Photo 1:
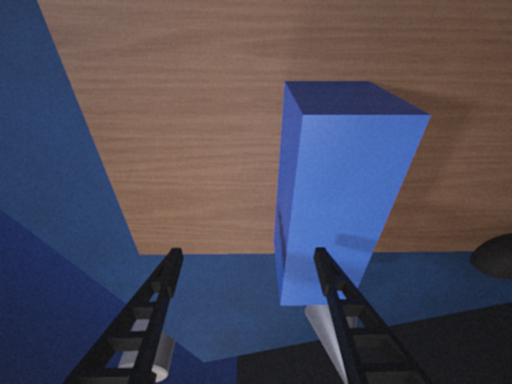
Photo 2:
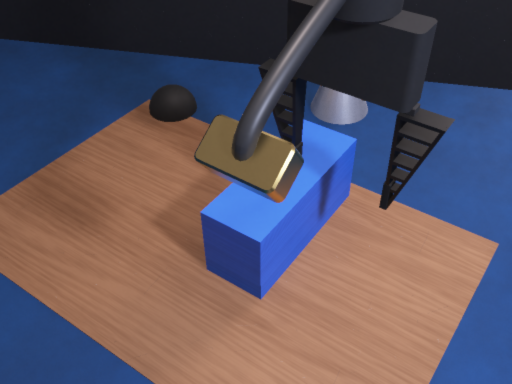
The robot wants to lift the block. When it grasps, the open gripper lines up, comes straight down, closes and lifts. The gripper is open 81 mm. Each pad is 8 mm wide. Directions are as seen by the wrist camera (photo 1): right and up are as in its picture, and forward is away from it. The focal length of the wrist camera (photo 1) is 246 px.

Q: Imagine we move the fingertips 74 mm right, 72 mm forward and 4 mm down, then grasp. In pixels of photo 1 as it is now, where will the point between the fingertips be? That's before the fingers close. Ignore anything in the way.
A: (332, 237)

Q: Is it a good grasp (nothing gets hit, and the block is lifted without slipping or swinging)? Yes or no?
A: No

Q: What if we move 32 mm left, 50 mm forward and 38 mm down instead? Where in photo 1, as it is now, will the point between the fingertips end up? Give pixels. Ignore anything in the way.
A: (212, 284)

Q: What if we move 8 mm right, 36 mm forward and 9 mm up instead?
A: (260, 229)

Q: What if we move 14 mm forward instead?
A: (249, 247)

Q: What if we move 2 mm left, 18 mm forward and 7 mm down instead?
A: (247, 256)
